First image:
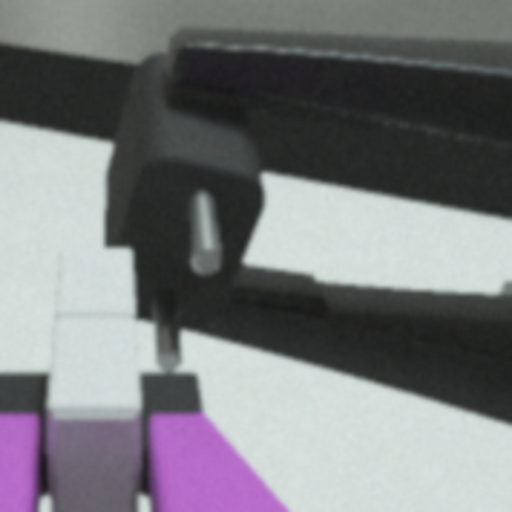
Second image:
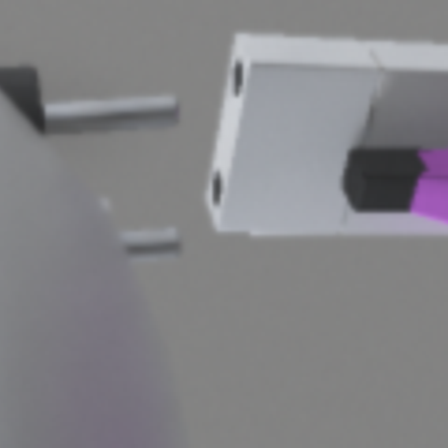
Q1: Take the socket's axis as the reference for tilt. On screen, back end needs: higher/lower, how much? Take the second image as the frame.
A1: Higher, 6.6°

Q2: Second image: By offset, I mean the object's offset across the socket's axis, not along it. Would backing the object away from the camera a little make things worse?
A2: No

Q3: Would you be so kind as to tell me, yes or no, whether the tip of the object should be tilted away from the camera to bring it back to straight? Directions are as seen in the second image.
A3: Yes

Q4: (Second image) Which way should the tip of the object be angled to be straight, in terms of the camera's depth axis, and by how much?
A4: Away from the camera, 2.9°

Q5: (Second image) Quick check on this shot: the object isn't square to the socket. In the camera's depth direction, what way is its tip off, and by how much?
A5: Toward the camera, 2.9°

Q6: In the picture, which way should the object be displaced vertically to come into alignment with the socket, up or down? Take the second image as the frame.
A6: Up
